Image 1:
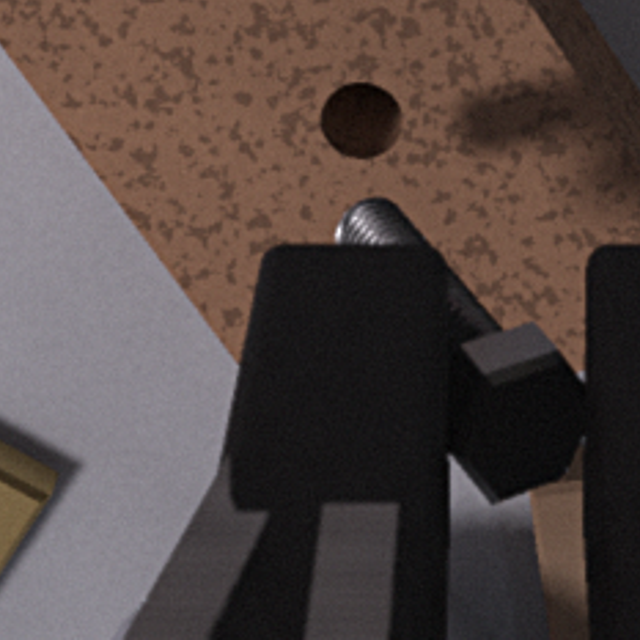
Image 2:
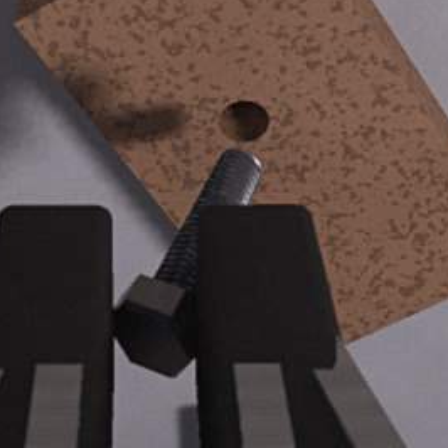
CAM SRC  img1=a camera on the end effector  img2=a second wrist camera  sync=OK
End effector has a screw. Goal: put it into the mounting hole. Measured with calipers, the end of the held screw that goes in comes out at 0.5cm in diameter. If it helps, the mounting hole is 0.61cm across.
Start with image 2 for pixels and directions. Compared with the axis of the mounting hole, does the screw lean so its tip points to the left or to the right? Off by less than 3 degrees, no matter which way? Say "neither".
Right
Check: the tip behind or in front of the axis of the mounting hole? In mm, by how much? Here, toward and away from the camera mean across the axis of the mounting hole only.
2.6 mm in front
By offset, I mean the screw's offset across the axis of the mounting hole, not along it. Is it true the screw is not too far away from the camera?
Yes
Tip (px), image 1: (368, 229)
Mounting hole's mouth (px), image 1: (361, 120)
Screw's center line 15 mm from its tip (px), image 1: (461, 346)
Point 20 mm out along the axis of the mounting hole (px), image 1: (335, 282)
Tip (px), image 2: (242, 165)
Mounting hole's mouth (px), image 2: (244, 121)
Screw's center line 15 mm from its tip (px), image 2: (187, 268)
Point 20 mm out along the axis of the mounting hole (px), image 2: (262, 251)
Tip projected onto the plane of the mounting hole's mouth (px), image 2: (234, 104)
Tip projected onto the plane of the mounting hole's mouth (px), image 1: (379, 151)
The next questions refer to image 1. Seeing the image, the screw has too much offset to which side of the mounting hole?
The right
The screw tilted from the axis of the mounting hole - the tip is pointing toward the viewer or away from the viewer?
Away
